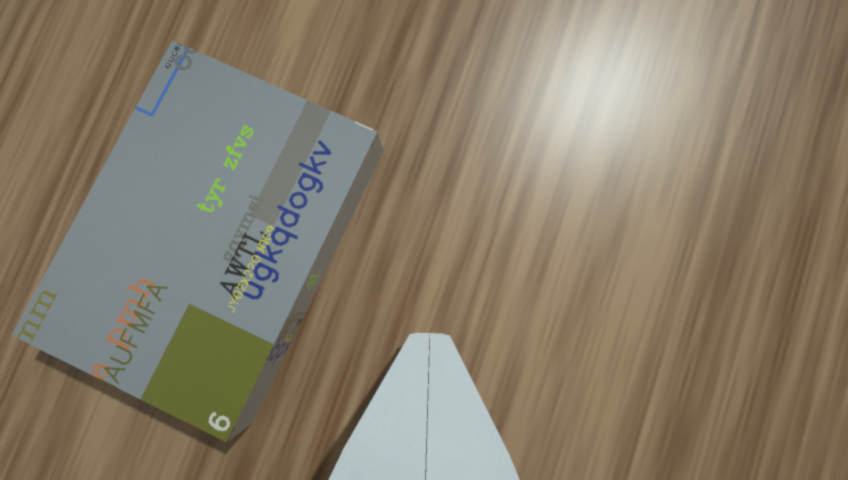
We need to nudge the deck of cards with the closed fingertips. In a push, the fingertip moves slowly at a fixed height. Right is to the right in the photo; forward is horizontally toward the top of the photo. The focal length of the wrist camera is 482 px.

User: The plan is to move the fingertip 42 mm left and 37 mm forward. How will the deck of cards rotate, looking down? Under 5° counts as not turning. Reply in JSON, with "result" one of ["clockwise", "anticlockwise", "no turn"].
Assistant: {"result": "anticlockwise"}
